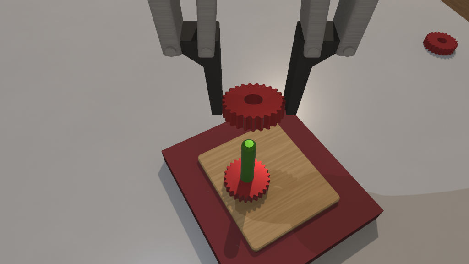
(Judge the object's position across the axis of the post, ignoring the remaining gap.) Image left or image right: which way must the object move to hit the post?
Image left
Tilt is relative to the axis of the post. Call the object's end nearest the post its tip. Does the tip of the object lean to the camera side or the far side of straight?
It leans to the camera side, by 13.6°.
